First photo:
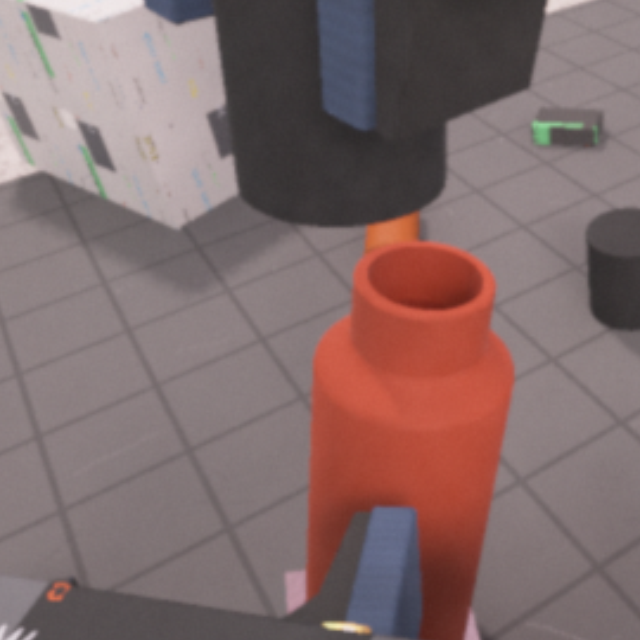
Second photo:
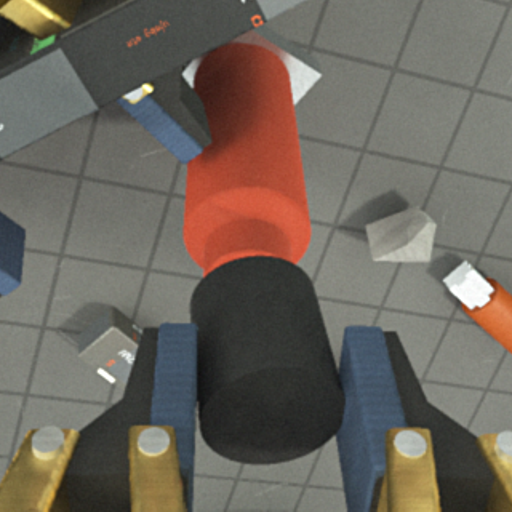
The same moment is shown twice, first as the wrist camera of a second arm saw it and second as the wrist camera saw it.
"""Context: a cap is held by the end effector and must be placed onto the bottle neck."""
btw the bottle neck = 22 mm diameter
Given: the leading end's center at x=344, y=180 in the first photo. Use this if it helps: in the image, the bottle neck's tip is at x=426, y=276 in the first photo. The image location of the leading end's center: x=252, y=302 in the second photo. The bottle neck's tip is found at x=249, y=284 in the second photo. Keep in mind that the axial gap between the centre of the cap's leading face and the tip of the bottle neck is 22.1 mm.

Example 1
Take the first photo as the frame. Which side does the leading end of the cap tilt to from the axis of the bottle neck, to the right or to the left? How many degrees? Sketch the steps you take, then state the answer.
Leading end at x=344, y=180
10 mm back along its center line: x=339, y=105
If it were straight, that would be at x=348, y=107
The difference has a component of 8.8 px to the left
At about 8.55 px/mm, that's 8.8 / 8.55 = 1.0 mm
Its rear end leans asin(1.0 / 10) = 6° that way, so its leading end points to the right
So: 6° right
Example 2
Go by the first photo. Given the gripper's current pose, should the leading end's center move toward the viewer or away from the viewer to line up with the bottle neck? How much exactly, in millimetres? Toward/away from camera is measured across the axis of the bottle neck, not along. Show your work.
The first photo: leading end at x=344, y=180, bottle neck at x=426, y=276
The second photo: leading end at x=252, y=302, bottle neck at x=249, y=284
Let g be the gap along the axis, d the offset away from the first photo's camera, and s the offset to the right in the first photo
s ≈ -12.3 mm
In the first photo it looks 11.0 mm out along the axis: 0.84 g + 0.55 d + 0.03 s = 11.0
In the second photo it looks 0.6 mm across the axis (right is positive): 0.66 d - 0.75 s = 0.6
Solving: g = 22.1 mm, d = -13.1 mm
So: 13.1 mm away
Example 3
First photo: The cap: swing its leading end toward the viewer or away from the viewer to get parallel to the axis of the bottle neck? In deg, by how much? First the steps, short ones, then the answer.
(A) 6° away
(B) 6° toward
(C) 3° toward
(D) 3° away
If it were straight, the cap would be seen about 62° from end-on
It's seen about 65° from end-on
Its rear end leans 65 - 62 = 3° away from the viewer, so its leading end points toward the viewer
So: D
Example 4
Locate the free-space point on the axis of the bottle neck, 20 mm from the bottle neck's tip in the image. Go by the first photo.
x=439, y=160
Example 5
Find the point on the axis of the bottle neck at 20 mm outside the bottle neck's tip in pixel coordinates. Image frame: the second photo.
x=251, y=352
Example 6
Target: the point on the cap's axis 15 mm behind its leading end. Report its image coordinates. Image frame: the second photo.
x=263, y=360
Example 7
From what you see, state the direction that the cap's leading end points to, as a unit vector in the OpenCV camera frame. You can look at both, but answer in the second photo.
[-0.11, -0.53, 0.84]
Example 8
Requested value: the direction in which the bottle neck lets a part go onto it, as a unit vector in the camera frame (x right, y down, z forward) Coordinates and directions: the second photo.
[-0.02, -0.57, 0.82]
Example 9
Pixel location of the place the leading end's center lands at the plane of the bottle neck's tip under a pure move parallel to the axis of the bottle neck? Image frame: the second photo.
x=249, y=228
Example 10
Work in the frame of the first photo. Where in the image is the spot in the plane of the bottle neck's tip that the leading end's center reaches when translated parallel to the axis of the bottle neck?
x=337, y=320
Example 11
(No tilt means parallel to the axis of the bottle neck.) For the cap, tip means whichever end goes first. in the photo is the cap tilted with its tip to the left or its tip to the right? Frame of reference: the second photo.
left
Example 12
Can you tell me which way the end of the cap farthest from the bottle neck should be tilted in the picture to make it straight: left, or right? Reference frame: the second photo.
Left
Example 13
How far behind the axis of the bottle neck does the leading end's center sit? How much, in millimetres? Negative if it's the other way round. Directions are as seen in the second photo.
-17.9
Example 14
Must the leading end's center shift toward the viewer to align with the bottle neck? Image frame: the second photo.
no
